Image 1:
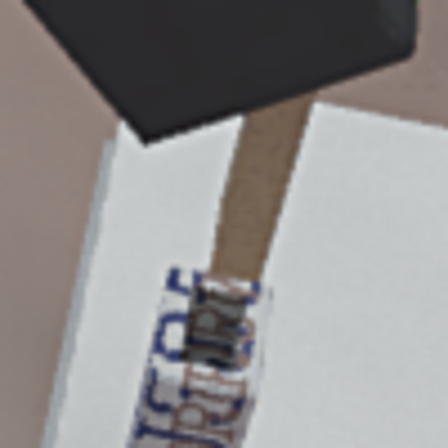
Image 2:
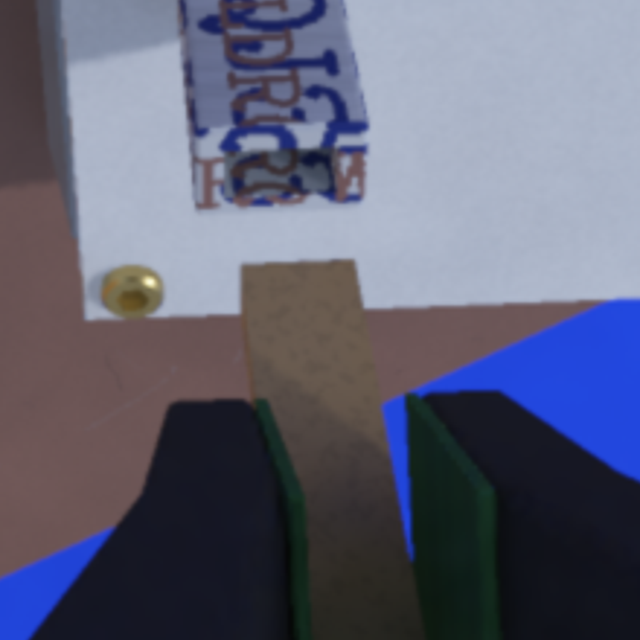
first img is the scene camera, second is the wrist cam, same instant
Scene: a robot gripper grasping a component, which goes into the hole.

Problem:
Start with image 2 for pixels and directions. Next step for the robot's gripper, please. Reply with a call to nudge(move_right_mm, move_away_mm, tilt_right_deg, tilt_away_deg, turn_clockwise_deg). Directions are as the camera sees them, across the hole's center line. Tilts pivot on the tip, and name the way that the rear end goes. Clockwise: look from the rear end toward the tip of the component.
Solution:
nudge(0.0, -0.2, 0, 0, 0)

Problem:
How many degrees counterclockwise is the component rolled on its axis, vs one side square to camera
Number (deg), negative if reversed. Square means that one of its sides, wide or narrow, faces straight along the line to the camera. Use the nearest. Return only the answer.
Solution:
-7
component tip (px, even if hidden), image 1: [238, 245]
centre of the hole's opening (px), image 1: [213, 328]
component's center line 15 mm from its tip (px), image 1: [273, 123]
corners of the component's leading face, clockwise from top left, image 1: [224, 210], [263, 218], [254, 281], [213, 273]
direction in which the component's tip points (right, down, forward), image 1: [-0.13, 0.59, 0.80]
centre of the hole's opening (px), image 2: [280, 172]
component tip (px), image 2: [295, 276]
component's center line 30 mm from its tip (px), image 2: [347, 622]
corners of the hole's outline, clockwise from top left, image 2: [223, 151], [339, 146], [337, 192], [223, 197]
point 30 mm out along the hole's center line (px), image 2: [324, 473]
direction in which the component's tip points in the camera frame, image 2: [0.02, -0.66, 0.75]
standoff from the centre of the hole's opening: 11.4 mm
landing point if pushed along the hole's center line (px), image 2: [280, 174]
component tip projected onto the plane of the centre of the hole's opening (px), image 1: [216, 328]
